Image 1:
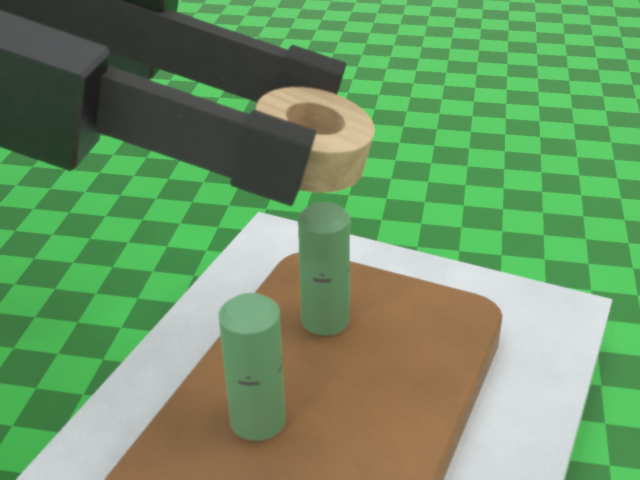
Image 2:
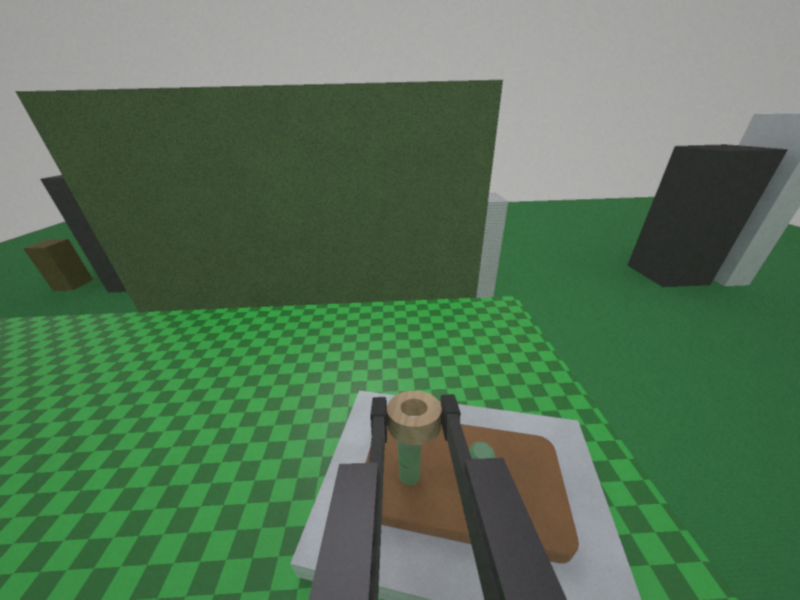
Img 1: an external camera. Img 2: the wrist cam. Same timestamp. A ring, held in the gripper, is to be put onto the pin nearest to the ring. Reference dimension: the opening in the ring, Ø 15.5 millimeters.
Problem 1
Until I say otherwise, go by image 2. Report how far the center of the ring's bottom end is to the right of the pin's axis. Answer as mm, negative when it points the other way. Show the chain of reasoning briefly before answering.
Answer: Lower end at [414, 425], pin at [409, 439]
Gap along the axis ≈ 18.6 mm
Pushed straight on, it lands at [414, 444]
Its miss has a component of 5.0 px right
Scale that way ≈ 1.63 px/mm
Offset = 5.0 / 1.63 = 3.1 mm
Final answer: 3.1
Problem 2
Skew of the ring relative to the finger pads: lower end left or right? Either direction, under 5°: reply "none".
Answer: none
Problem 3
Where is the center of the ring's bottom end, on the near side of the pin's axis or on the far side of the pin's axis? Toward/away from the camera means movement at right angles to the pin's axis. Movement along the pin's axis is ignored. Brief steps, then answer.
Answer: Image 2: lower end at [414, 425], pin at [409, 439]
Image 1: lower end at [306, 158], pin at [323, 212]
Let g be the gap along the axis, d the offset away from image 2's camera, and s the offset to the right in image 2
s ≈ 3.1 mm
In image 2 it looks 7.5 mm out along the axis: 0.56 g + 0.83 d - 0.01 s = 7.5
In image 1 it looks 14.3 mm out along the axis: 0.83 g - 0.15 d - 0.54 s = 14.3
Solving: g = 18.6 mm, d = -3.5 mm
Final answer: near side
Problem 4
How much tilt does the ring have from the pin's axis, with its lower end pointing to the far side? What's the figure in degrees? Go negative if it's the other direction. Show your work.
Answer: If it were straight, the ring would be seen about 37° from end-on
It's seen about 49° from end-on
Its upper end leans 49 - 37 = 12° to the far side, so its lower end points to the near side
Final answer: -12
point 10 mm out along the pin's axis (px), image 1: [323, 181]
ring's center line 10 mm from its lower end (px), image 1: [313, 126]
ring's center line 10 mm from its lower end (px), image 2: [414, 410]
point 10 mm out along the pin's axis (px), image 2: [409, 428]
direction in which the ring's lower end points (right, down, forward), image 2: [0.03, 0.95, 0.32]
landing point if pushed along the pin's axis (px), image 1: [308, 216]
